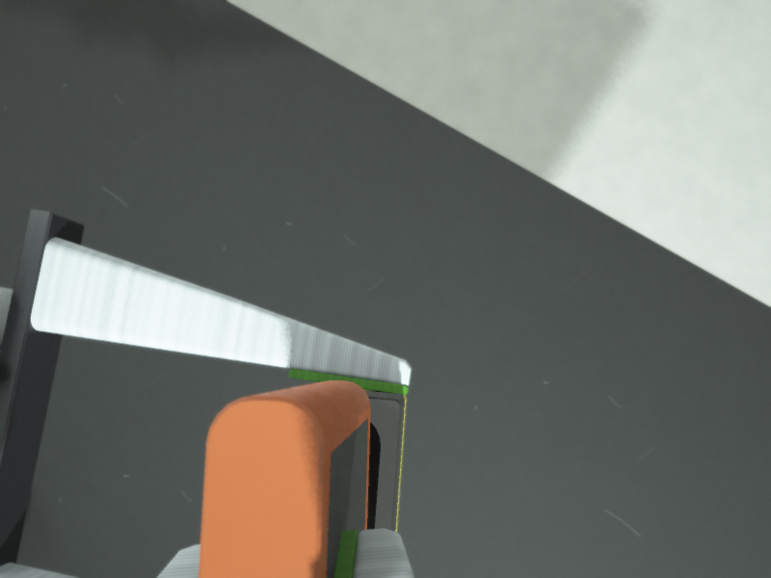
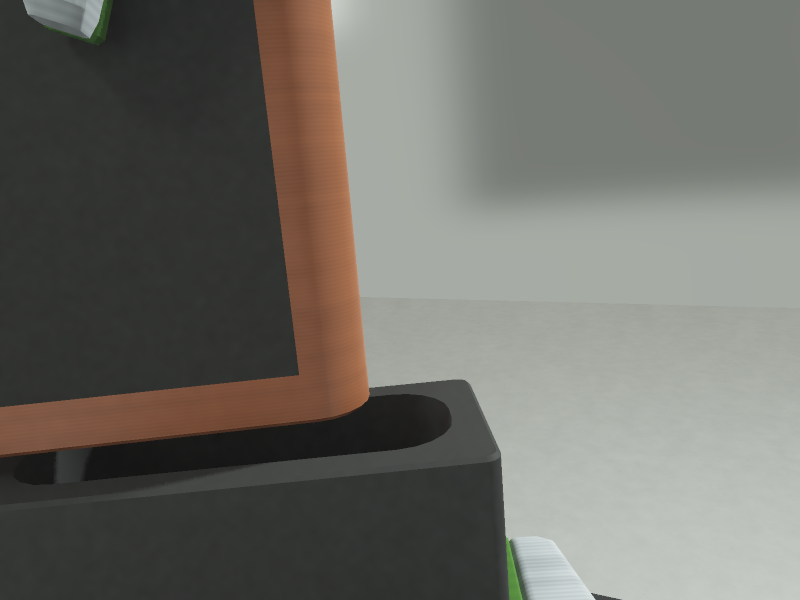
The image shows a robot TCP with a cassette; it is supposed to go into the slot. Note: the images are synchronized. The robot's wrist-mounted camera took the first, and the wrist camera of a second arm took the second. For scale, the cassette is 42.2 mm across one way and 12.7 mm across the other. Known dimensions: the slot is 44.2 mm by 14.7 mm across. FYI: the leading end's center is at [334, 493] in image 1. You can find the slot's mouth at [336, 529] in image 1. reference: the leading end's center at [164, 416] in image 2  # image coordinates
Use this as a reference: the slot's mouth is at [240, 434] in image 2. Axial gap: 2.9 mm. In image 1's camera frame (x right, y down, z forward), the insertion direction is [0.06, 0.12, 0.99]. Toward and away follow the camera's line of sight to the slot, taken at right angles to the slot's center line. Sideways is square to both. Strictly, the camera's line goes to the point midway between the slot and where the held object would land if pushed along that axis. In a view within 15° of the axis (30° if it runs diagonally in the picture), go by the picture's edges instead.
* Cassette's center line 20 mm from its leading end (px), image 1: [315, 521]
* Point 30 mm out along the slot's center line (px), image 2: [196, 140]
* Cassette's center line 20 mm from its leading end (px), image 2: [131, 222]
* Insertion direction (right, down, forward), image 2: [0.09, 0.97, 0.21]
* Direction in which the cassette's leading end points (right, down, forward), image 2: [0.08, 0.97, 0.22]
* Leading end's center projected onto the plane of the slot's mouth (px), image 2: [169, 443]
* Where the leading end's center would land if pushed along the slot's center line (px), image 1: [336, 490]

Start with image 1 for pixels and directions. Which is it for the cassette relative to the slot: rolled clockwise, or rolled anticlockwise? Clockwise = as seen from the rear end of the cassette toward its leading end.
Anticlockwise

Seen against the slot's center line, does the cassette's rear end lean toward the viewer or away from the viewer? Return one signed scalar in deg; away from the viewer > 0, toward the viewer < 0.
0

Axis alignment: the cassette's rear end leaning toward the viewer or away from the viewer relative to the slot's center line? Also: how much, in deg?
0 degrees

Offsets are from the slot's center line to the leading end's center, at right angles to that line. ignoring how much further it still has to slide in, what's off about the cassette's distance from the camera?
it's too close

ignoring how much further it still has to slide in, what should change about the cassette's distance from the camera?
make it farther
